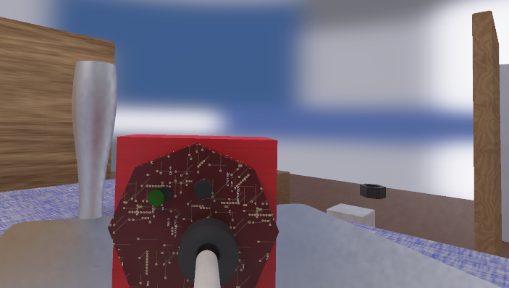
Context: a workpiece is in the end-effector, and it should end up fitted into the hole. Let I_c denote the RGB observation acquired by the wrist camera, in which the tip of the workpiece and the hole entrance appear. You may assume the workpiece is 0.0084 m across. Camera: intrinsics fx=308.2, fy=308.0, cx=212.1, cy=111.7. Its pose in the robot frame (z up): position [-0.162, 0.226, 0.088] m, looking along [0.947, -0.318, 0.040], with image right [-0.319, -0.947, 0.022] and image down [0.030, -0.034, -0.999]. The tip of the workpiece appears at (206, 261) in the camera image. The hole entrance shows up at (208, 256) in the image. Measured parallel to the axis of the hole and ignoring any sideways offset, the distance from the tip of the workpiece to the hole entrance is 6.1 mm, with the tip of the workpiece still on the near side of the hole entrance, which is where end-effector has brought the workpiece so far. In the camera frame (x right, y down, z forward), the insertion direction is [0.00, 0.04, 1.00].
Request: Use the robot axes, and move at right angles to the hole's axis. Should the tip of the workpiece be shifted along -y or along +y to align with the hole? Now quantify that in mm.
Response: 0 mm

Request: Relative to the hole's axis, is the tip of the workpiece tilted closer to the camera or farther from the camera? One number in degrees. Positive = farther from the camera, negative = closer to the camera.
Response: 5

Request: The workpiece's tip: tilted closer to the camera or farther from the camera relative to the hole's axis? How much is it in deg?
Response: 5° farther

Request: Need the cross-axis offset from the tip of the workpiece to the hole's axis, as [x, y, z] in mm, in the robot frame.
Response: [-0.2, -0.5, -0.8]

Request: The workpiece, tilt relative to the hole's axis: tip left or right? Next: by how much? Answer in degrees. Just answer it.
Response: 1° left

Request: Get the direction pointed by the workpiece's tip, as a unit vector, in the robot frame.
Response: [0.95, -0.30, -0.09]

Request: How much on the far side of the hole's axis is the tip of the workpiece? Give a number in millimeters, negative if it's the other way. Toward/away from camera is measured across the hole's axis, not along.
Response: -1

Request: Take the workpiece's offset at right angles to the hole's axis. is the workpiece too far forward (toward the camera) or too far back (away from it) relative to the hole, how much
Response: too far forward, 1 mm

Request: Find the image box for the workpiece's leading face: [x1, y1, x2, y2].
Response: [196, 250, 217, 272]

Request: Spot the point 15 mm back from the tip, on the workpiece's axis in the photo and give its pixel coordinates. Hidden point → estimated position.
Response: (207, 276)

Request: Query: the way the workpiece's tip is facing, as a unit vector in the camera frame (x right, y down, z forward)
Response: [-0.02, 0.13, 0.99]

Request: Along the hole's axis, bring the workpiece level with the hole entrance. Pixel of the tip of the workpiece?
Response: (207, 254)
